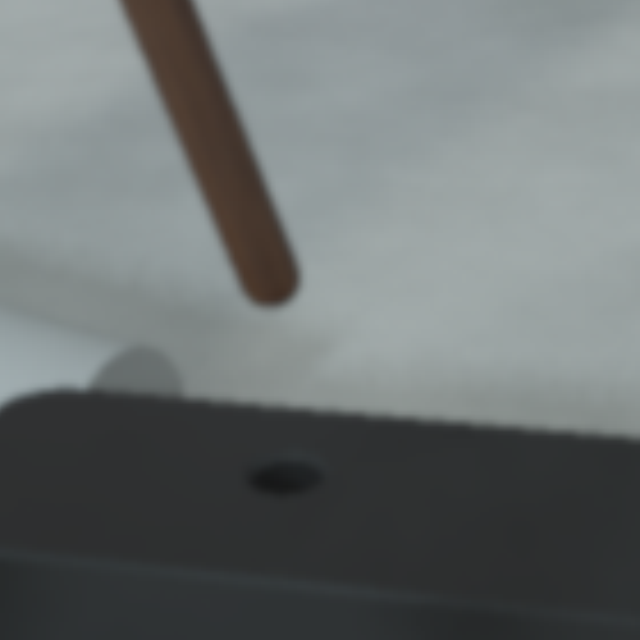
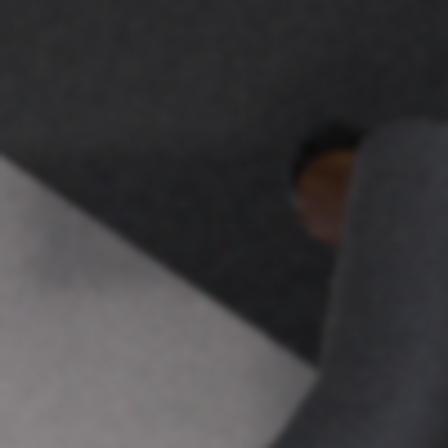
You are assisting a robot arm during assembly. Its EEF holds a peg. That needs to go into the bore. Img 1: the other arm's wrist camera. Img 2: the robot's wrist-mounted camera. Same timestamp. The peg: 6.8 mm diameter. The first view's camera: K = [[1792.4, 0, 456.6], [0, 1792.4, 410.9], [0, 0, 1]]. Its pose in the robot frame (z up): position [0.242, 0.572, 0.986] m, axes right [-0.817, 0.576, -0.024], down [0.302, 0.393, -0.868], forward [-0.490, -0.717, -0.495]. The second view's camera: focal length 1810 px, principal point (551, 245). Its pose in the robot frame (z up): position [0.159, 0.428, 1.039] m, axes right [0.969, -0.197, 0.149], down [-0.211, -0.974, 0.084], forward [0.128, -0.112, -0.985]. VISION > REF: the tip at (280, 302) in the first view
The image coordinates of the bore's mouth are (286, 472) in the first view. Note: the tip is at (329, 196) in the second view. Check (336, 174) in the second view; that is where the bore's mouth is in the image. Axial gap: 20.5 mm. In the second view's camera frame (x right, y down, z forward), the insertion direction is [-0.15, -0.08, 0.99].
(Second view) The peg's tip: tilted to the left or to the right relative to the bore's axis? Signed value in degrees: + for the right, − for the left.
-16
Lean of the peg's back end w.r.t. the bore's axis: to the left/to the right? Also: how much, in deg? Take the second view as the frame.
right, 16°
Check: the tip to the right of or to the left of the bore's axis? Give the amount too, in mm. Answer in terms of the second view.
left, 1.2 mm
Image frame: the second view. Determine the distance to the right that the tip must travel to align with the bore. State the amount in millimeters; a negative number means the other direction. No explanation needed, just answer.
1.2
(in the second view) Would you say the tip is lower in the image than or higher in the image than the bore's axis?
lower
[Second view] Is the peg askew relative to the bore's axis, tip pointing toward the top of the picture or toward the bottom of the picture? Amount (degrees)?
0°
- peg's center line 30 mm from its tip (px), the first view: (177, 51)
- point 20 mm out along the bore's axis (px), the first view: (272, 311)
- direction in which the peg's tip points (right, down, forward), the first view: [0.28, 0.78, 0.57]
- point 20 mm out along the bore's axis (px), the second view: (344, 185)
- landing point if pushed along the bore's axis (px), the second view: (323, 183)
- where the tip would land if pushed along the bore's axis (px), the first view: (293, 466)
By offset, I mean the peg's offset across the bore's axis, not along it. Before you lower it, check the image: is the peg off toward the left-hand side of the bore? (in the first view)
No
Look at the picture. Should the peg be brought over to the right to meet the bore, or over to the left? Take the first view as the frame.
left
